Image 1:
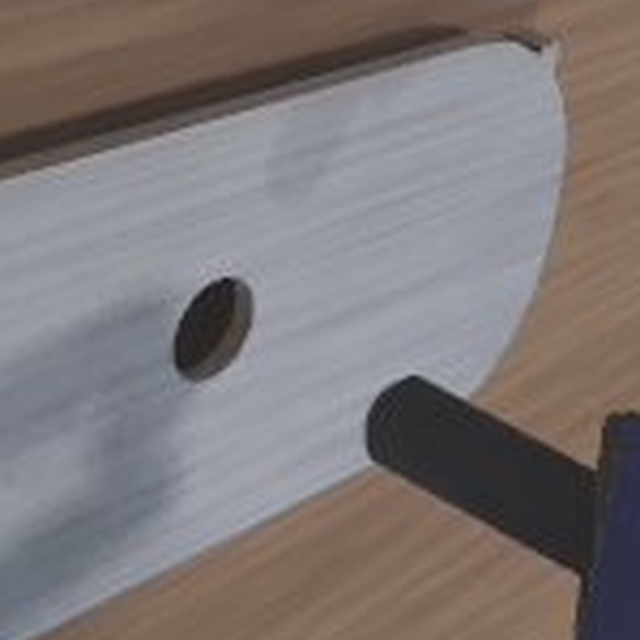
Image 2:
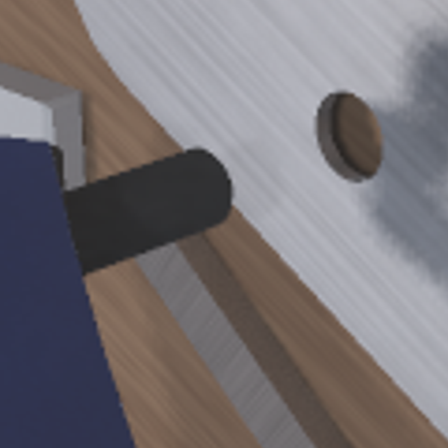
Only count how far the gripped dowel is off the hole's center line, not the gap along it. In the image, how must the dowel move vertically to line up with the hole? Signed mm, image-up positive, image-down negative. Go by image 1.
-0.8 mm
